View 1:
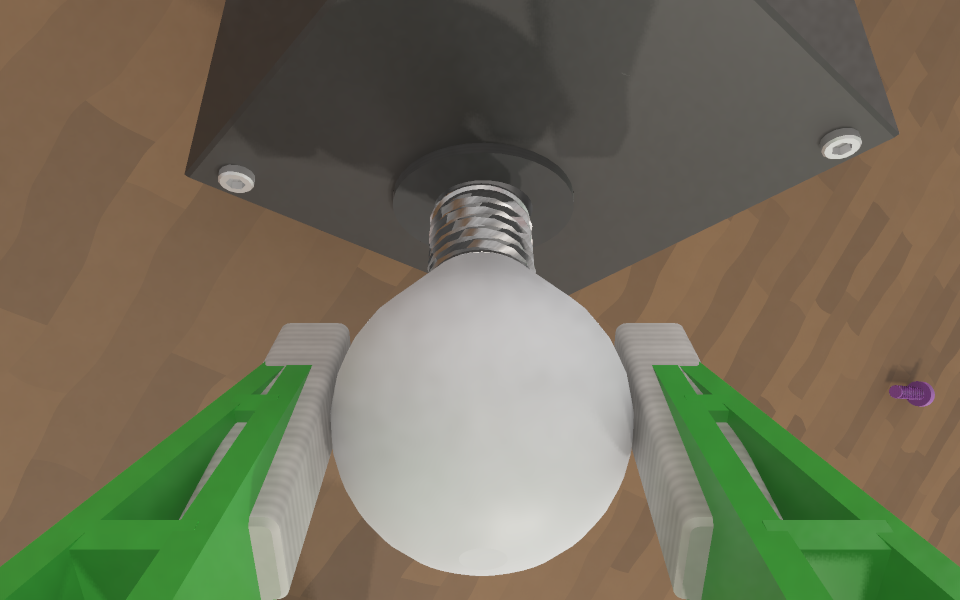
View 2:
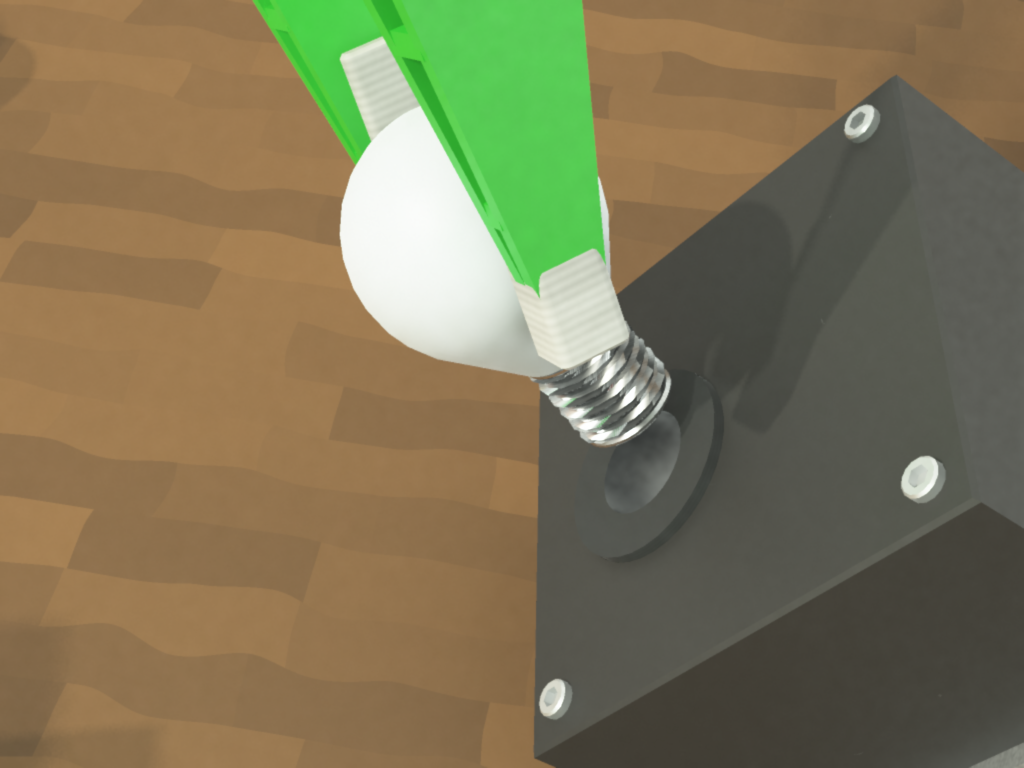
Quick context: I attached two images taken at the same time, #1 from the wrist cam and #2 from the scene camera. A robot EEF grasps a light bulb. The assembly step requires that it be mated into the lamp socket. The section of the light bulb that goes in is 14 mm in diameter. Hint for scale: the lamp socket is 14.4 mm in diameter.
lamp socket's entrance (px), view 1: (483, 209)
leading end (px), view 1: (480, 221)
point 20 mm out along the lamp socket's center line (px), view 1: (483, 334)
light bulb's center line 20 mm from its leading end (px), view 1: (481, 330)
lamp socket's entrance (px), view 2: (641, 461)
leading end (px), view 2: (629, 408)
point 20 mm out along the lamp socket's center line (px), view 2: (521, 394)
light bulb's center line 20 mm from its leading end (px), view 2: (536, 301)
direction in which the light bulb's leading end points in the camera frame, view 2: [0.60, 0.66, 0.46]
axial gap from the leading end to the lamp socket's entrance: 5 mm
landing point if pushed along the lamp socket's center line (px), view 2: (660, 426)
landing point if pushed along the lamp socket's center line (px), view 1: (480, 189)

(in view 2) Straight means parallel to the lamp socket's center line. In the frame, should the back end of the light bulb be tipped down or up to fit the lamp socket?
down

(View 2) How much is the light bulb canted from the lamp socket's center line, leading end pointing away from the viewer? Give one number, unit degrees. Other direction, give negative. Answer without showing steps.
1

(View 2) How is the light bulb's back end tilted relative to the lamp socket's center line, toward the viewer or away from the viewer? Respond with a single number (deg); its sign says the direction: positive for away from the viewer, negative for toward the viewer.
-1

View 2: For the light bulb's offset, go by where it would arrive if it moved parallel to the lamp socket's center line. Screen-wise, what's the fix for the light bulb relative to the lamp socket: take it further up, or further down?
Take it further down on the screen.
